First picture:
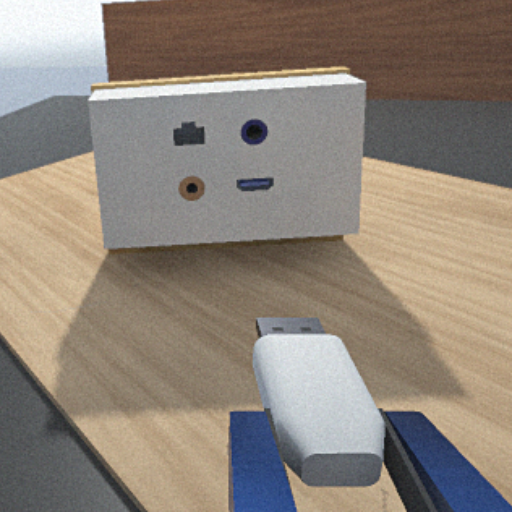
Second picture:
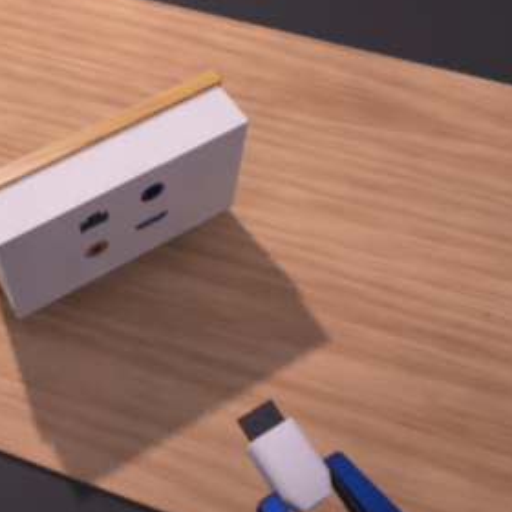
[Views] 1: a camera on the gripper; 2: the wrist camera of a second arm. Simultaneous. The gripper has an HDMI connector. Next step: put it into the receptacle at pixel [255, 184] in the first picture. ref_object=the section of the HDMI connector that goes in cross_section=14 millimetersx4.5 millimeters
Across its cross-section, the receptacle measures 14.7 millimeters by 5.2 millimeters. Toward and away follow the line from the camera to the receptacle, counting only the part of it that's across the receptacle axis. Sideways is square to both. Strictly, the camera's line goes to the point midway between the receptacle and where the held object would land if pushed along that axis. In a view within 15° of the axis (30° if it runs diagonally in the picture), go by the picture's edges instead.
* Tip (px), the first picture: (286, 324)
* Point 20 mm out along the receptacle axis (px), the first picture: (265, 206)
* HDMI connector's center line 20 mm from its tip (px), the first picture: (313, 396)
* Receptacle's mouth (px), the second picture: (151, 220)
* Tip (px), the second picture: (253, 410)
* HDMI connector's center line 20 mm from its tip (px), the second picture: (288, 463)
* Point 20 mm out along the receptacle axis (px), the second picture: (178, 259)
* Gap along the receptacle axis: 81.6 mm
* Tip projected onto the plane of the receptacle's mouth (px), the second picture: (133, 230)
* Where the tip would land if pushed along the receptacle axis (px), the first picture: (233, 186)
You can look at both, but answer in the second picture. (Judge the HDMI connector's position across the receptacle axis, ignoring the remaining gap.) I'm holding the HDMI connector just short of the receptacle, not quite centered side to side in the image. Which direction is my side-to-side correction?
Rightward.
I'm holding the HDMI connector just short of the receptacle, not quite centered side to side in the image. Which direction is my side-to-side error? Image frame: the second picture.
Leftward.
